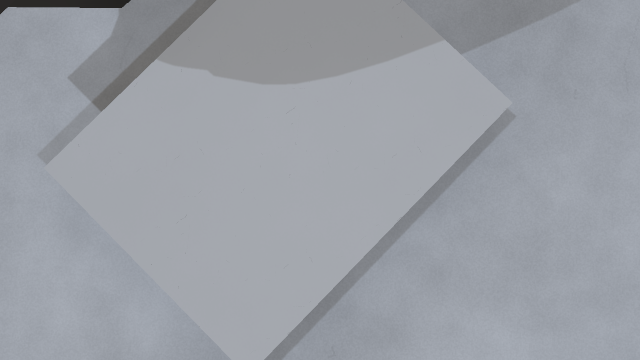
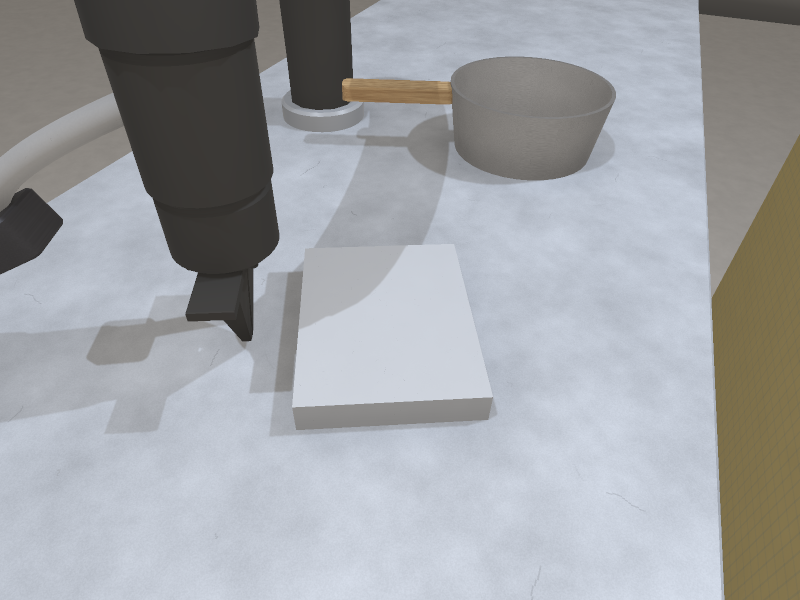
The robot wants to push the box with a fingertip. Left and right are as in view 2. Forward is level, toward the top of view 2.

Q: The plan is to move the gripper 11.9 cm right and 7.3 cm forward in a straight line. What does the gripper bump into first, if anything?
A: The box
